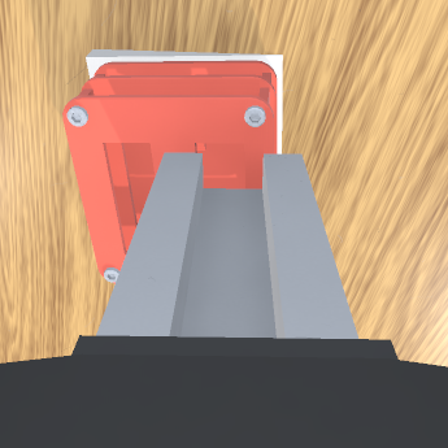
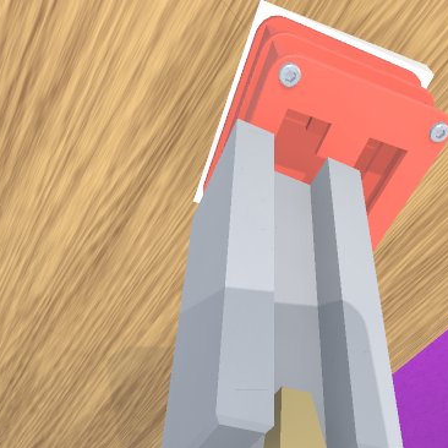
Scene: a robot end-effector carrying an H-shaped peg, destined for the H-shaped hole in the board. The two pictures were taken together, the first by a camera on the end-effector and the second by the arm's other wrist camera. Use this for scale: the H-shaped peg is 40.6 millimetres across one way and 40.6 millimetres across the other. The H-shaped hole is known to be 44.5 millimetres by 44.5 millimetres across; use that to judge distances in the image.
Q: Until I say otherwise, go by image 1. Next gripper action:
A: Tilt the H-shaped peg's tail end 3 deg to the left and 9 deg further from the camera, pivoting on its leading end. Roll it 2 deg anticlockwise, as seen from its tail end. Shift the H-shaped peg 17 mm to the left and 7 mm further from the camera. Then push it straight in.
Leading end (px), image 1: (232, 213)
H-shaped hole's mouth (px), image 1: (179, 203)
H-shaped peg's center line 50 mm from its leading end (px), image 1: (230, 307)
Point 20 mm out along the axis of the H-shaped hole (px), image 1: (167, 239)
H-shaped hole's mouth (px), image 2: (320, 189)
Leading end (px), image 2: (272, 193)
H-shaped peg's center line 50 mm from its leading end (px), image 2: (271, 315)
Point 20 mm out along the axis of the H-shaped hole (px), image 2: (332, 224)
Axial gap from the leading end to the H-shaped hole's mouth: 8 mm
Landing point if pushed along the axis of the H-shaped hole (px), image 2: (268, 179)
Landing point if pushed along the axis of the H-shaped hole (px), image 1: (235, 199)

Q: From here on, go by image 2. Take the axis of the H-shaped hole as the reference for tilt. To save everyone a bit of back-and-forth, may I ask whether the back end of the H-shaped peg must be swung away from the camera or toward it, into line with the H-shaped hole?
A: Toward

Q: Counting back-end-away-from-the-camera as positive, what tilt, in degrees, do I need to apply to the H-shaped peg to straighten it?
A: -3 degrees

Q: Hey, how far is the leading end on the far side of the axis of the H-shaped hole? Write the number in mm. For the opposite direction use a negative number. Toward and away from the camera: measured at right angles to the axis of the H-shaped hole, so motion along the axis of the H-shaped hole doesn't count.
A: -10

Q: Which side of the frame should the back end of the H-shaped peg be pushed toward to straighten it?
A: Right
